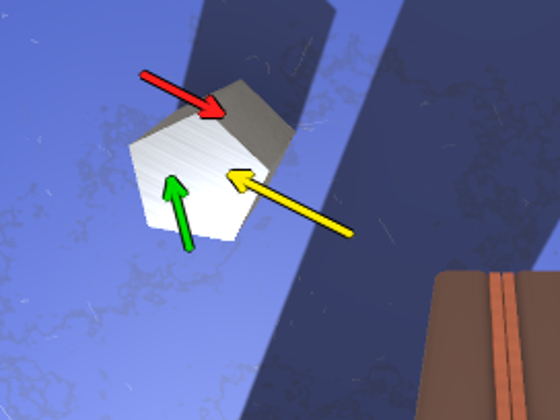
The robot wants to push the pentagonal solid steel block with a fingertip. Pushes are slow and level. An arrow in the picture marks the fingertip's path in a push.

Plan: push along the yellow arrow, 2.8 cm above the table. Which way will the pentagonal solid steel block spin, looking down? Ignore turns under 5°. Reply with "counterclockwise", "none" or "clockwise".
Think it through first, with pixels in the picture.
The push goes from [350, 234] to [231, 174].
In the picture, it goes mostly left.
The center of mass is at [216, 158]. Projected to the push's height, it's at [209, 165].
The push's line passes through the center of mass.
Pushing left, through the center of mass, slides it with almost no turn.
Answer: none
